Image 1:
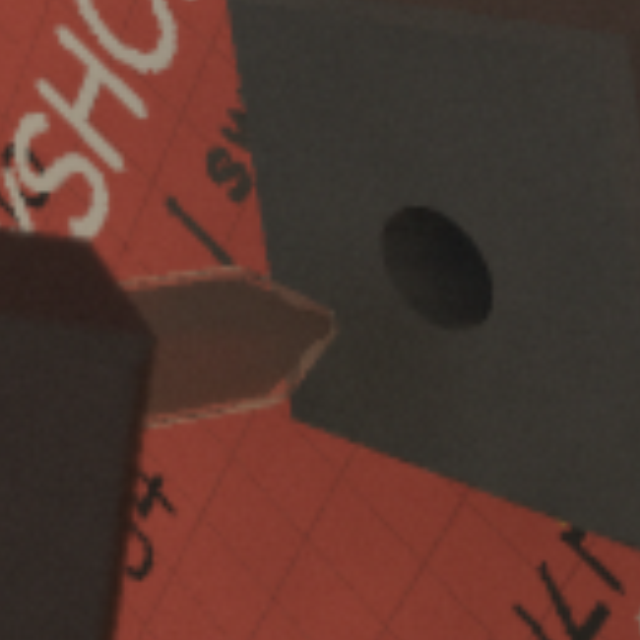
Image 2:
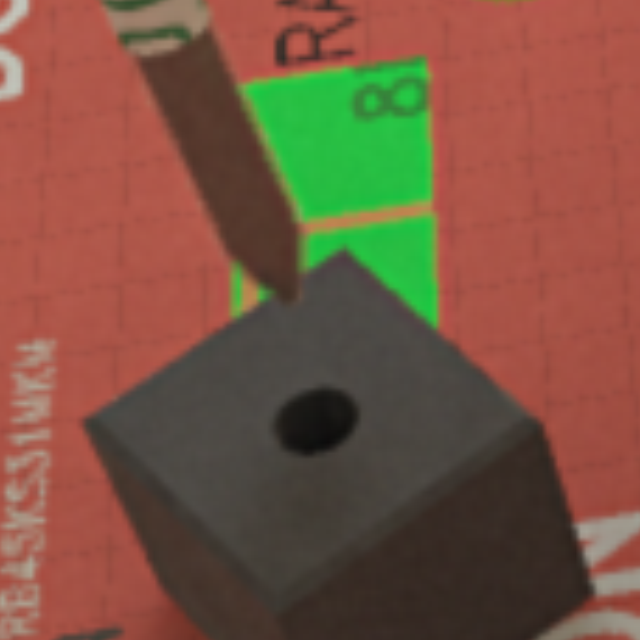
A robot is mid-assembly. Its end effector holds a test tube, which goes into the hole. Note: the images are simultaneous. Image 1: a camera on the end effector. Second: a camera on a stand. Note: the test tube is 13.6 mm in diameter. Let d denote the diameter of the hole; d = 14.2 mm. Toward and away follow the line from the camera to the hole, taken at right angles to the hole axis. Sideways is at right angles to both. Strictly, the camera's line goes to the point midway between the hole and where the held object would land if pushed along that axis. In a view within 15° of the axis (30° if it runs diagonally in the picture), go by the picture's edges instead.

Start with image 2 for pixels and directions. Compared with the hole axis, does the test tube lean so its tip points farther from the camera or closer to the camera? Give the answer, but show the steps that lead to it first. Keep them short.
If it were straight, the test tube would be seen about 43° from end-on
It's seen about 55° from end-on
Its back end leans 55 - 43 = 12° farther from the camera, so its tip points closer to the camera
Final answer: Closer

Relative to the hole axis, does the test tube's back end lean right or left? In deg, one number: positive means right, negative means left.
-3

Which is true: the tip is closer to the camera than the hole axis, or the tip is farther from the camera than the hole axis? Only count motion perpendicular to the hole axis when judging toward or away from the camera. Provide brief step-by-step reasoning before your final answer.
Image 2: tip at [292, 301], hole at [316, 421]
Image 1: tip at [323, 323], hole at [435, 268]
Let g be the gap along the axis, d the offset away from image 2's camera, and s the offset to the right in image 2
s ≈ 3.3 mm
In image 2 it looks 19.4 mm out along the axis: 0.65 g + 0.76 d = 19.4
In image 1 it looks 13.2 mm out along the axis: 0.68 g - 0.57 d - 0.46 s = 13.2
Solving: g = 25.1 mm, d = 4.1 mm
Final answer: Farther

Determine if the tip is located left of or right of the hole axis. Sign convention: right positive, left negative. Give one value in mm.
+3.3
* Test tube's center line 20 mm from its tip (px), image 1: [195, 343]
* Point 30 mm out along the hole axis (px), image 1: [262, 351]
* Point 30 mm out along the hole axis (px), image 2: [270, 306]
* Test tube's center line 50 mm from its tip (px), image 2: [179, 57]
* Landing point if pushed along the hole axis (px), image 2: [328, 396]
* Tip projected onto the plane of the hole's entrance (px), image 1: [466, 254]

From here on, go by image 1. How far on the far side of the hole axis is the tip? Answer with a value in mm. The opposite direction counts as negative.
-5.2
